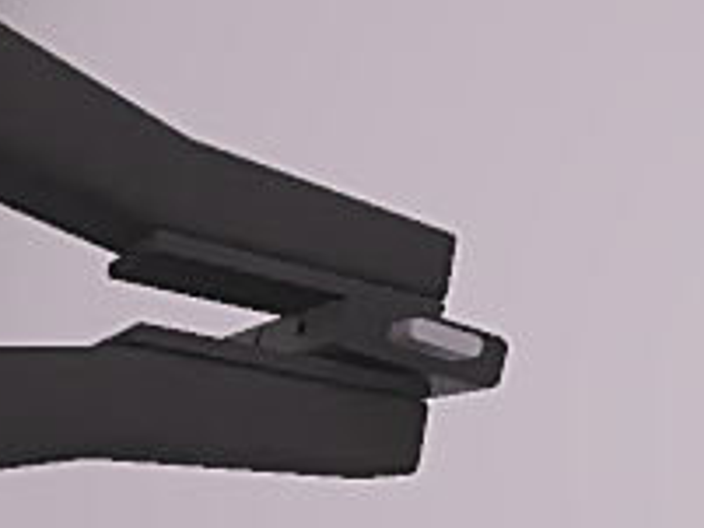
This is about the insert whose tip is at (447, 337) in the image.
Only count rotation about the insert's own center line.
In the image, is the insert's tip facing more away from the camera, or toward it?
Toward
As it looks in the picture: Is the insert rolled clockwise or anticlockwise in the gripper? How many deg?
Clockwise, 4°
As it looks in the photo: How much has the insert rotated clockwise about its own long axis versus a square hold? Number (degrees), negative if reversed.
4
